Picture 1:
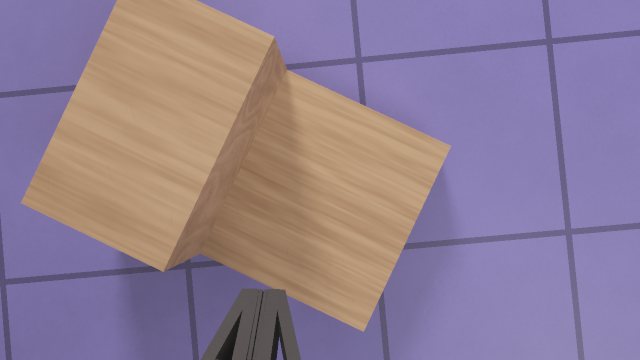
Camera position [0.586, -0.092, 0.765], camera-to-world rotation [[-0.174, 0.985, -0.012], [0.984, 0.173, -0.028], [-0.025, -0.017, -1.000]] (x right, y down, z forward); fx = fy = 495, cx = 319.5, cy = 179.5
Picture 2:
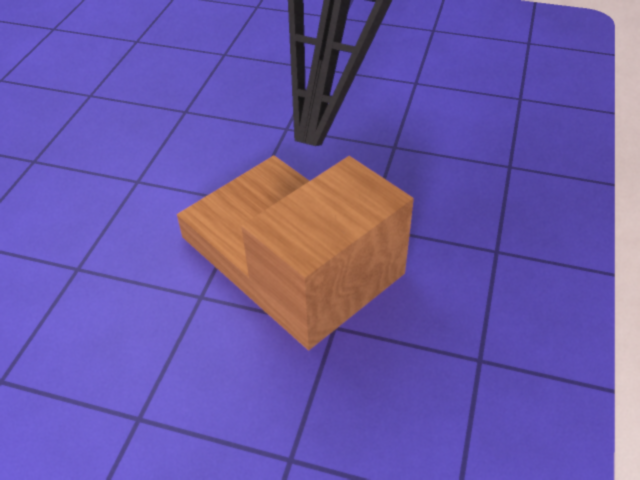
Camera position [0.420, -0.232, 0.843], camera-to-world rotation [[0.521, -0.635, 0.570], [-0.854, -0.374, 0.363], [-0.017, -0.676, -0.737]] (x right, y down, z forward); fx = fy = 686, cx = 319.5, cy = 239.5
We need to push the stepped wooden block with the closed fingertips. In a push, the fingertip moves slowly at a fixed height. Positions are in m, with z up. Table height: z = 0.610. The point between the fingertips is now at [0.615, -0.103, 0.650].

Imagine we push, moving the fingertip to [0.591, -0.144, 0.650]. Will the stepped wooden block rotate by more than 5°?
Yes.

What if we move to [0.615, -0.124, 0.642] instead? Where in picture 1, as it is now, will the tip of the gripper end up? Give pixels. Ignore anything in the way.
[184, 279]

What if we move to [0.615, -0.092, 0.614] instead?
[315, 281]

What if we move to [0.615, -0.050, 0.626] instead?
[463, 316]
